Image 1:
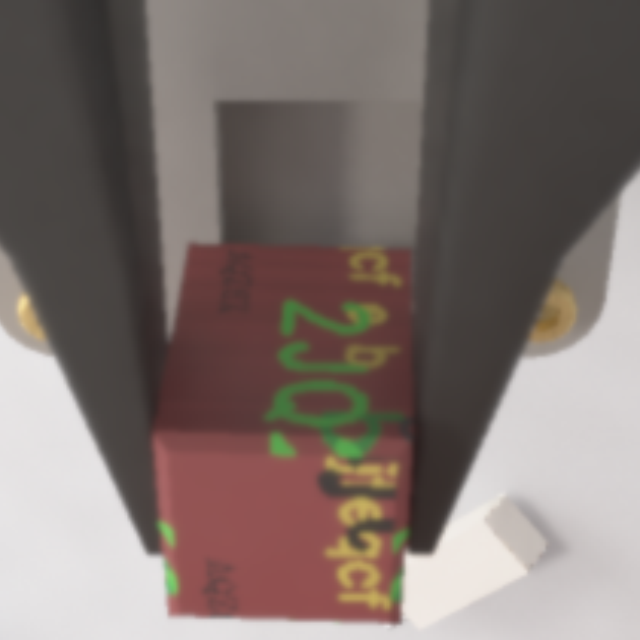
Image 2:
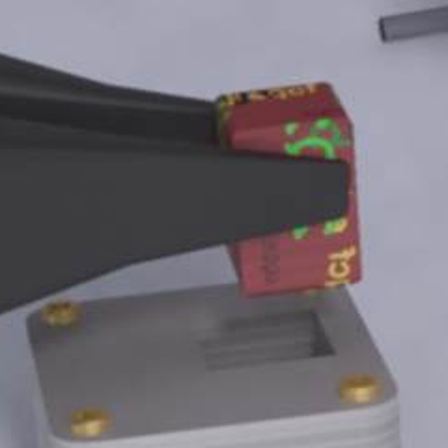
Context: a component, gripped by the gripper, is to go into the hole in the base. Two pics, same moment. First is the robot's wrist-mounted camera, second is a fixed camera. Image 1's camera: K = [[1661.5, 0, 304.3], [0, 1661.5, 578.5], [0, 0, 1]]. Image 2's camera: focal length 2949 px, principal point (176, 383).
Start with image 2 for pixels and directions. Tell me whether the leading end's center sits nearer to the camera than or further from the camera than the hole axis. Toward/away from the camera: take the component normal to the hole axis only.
Nearer
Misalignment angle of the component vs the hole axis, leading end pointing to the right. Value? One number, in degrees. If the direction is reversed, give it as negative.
0.1
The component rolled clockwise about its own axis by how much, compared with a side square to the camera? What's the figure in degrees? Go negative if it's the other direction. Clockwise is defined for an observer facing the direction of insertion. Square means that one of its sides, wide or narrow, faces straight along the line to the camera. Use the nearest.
-8.0
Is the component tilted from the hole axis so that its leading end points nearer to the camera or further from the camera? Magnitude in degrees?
Further, 2.7°
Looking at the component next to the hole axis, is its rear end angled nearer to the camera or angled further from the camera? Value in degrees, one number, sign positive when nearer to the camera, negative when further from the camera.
2.7
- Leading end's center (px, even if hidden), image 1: (300, 332)
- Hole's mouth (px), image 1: (330, 204)
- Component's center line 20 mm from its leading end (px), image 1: (286, 494)
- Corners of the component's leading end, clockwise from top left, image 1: (201, 247), (399, 252), (392, 411), (209, 405)
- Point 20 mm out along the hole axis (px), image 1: (333, 347)
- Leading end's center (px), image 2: (293, 270)
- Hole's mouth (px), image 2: (262, 339)
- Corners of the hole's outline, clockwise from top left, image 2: (190, 323), (314, 308), (336, 354), (208, 370)
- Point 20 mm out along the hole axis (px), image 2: (252, 209)
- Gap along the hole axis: 11.0 mm
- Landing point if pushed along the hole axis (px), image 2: (298, 341)
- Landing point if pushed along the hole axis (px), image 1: (300, 256)
